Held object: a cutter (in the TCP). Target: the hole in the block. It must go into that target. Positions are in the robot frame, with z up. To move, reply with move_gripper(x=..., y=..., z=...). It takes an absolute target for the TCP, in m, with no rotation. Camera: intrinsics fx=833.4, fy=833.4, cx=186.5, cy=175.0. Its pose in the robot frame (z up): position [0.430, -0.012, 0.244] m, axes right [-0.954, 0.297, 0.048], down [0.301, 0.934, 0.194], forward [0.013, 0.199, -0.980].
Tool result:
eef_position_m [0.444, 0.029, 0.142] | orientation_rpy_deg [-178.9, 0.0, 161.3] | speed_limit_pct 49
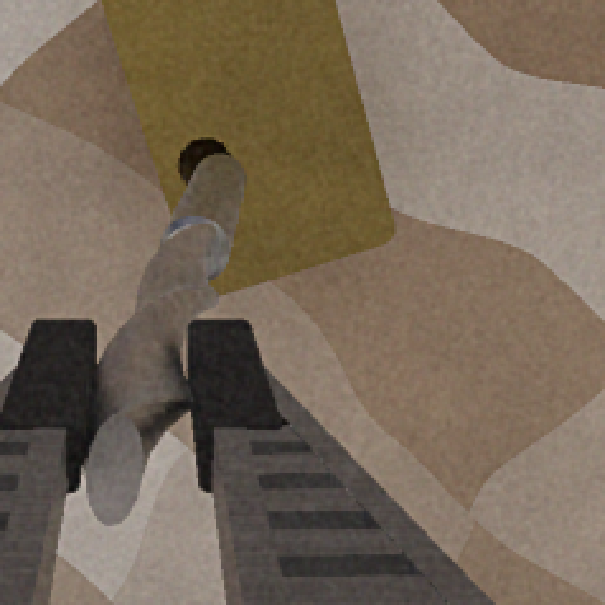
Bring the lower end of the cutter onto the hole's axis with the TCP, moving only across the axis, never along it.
move_gripper(x=0.446, y=0.028, z=0.142)
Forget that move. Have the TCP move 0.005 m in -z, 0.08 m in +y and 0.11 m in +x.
move_gripper(x=0.554, y=0.109, z=0.137)
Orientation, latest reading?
[-178.9, 0.0, 161.3]
